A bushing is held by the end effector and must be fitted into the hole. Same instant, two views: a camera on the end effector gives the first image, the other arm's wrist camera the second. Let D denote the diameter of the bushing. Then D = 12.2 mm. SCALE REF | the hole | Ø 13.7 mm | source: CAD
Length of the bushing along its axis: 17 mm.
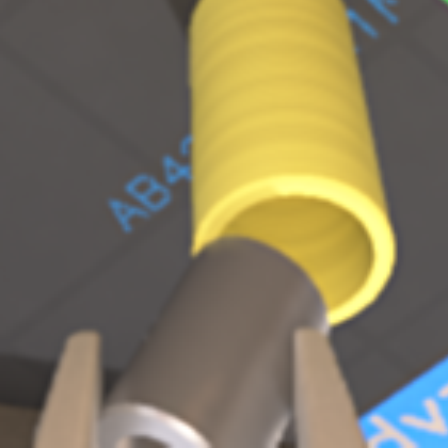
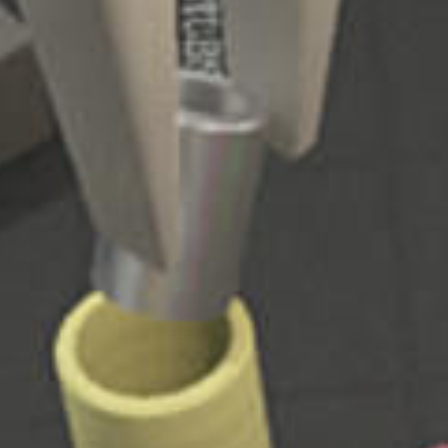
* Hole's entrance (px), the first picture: [293, 258]
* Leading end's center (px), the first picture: [258, 297]
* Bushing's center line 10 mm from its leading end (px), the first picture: [206, 394]
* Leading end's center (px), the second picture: [162, 288]
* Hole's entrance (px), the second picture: [153, 339]
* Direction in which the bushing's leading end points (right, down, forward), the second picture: [-0.19, 0.83, 0.52]
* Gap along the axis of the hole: 2.9 mm
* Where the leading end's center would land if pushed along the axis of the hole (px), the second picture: [166, 312]
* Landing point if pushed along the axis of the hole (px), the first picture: [257, 270]
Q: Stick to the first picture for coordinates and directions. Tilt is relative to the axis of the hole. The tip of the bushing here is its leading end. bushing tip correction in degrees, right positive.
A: -26.6
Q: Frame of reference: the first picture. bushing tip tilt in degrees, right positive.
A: 26.6
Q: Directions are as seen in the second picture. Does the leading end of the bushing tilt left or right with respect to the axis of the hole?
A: Left
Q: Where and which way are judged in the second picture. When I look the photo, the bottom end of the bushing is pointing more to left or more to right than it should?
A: left
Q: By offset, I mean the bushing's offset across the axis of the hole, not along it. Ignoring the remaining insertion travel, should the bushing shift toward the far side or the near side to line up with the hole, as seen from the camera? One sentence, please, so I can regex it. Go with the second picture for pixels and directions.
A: It should shift toward the near side.
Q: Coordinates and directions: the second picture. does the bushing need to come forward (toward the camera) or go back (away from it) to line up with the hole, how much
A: forward, 2.9 mm
